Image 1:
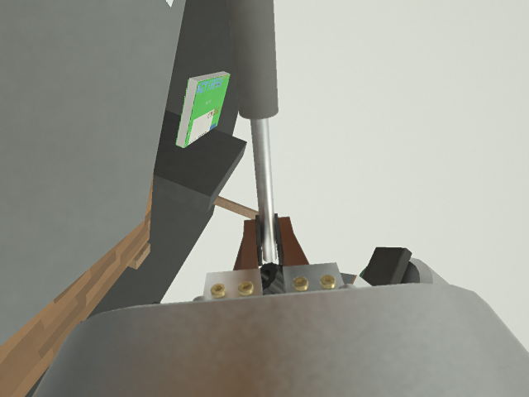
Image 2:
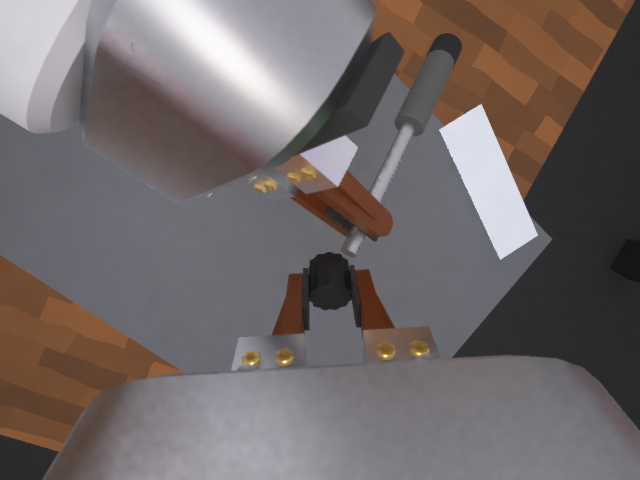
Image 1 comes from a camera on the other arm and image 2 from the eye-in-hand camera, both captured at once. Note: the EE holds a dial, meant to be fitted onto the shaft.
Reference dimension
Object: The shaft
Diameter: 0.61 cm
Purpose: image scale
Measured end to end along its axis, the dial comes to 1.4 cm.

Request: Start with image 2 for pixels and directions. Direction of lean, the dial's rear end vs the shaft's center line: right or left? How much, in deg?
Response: 22° right

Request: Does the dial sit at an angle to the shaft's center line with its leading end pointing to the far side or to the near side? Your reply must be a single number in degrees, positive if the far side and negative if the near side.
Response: +31

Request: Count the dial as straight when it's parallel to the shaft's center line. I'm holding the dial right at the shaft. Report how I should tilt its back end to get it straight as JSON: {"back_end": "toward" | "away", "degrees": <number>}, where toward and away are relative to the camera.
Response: {"back_end": "away", "degrees": 31}
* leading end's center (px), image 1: (264, 276)
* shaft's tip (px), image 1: (269, 257)
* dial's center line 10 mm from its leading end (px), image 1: (279, 287)
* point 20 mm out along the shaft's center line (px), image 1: (272, 290)
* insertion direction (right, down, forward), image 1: [-0.07, -0.86, -0.50]
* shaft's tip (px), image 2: (348, 253)
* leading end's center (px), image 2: (328, 266)
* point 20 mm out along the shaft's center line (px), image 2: (324, 302)
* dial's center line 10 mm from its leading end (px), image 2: (330, 288)
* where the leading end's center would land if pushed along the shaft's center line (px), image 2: (337, 248)
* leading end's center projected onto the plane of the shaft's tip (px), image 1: (263, 263)

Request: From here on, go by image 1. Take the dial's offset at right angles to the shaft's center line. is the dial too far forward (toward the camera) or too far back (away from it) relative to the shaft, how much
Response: too far forward, 3.2 mm

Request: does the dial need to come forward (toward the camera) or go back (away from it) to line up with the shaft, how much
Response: back, 3.2 mm
